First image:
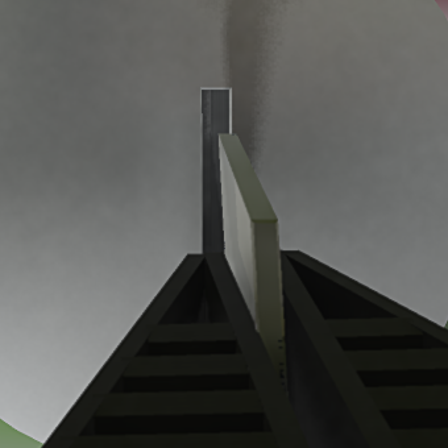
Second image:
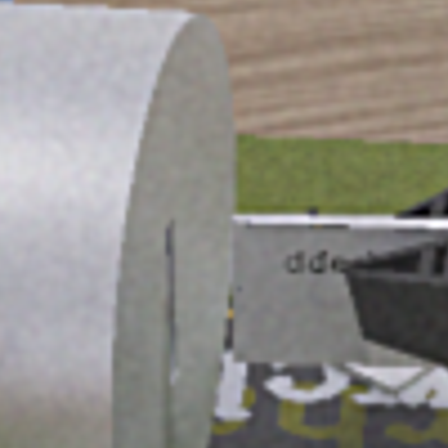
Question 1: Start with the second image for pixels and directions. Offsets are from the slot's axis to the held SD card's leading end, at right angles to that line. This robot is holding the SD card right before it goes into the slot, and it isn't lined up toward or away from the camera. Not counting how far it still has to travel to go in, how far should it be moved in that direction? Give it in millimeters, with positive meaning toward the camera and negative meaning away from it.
-1.8 mm

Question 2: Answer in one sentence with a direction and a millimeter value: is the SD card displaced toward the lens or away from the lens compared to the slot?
It is displaced 1.8 mm toward the lens.

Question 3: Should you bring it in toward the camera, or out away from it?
Out away from it

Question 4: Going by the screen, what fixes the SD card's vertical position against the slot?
Bring it lower

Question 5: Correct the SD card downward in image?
Yes

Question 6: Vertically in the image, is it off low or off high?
High

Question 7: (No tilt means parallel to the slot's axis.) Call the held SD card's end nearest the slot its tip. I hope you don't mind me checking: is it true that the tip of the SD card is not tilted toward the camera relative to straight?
No

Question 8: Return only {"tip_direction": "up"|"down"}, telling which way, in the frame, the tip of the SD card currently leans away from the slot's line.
{"tip_direction": "down"}

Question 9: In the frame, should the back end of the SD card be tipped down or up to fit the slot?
down
